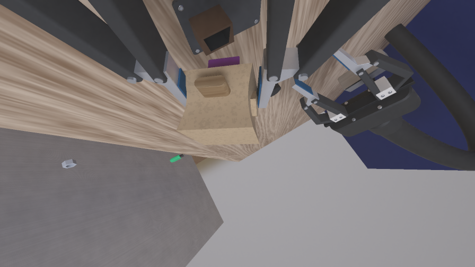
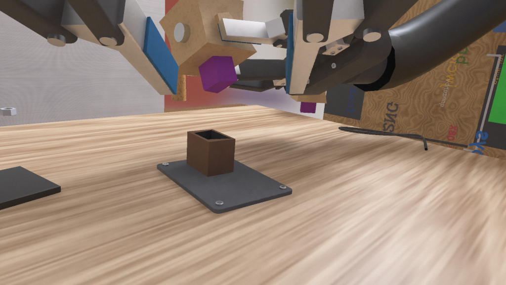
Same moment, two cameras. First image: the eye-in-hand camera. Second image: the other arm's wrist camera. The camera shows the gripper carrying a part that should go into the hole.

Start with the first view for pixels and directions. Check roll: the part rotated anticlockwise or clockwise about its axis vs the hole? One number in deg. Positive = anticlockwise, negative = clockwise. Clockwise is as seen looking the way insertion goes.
+8
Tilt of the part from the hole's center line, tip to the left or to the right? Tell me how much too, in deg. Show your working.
Tip at (226, 64)
50 mm back along its center line: (224, 123)
If it were straight, that would be at (258, 114)
The difference has a component of 33.3 px to the left
At about 1.37 px/mm, that's 33.3 / 1.37 = 24.3 mm
Its back end leans asin(24.3 / 50) = 29° that way, so its tip points to the right
Answer: 29° right
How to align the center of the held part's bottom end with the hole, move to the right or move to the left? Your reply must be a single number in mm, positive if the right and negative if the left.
+5.3
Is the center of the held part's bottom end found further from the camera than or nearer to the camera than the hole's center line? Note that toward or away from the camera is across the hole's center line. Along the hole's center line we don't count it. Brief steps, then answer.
The first view: tip at (226, 64), hole at (218, 40)
The second view: tip at (219, 86), hole at (210, 135)
Let g be the gap along the axis, d the offset away from the first view's camera, and s the offset to the right in the first view
s ≈ -5.3 mm
In the first view it looks 16.8 mm out along the axis: 0.75 g + 0.66 d + 0.01 s = 16.8
In the second view it looks 35.2 mm out along the axis: 0.97 g - 0.18 d - 0.17 s = 35.2
Solving: g = 33.1 mm, d = -12.1 mm
Answer: Nearer
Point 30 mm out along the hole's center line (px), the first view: (234, 64)
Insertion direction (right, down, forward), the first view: [-0.49, -0.84, 0.25]
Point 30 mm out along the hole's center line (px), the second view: (212, 92)
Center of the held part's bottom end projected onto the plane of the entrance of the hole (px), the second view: (217, 131)
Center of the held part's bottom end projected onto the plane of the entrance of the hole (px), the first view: (207, 35)
